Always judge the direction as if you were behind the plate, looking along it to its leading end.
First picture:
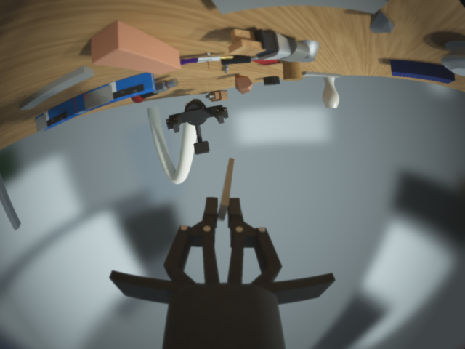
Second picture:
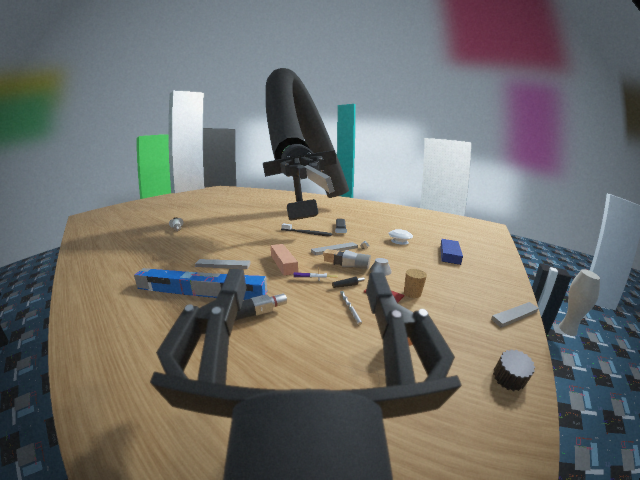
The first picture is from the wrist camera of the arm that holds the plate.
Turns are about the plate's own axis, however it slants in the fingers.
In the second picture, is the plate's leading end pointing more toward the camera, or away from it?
Toward
